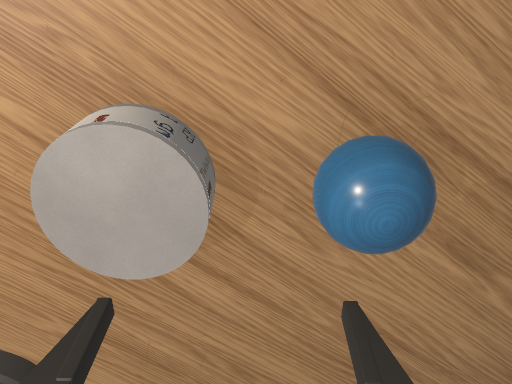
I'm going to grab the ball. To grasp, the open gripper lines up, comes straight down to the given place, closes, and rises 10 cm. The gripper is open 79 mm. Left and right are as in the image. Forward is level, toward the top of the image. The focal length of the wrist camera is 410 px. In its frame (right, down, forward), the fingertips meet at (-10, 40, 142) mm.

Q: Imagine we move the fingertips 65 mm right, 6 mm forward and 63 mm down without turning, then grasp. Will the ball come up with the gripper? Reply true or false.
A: true

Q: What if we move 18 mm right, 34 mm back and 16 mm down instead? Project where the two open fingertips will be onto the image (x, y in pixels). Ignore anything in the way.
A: (182, 341) and (371, 344)

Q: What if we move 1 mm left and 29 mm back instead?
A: (122, 363) and (331, 366)

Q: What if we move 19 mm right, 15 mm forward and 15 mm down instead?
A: (171, 244) and (390, 246)

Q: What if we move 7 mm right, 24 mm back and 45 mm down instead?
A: (167, 277) and (335, 279)
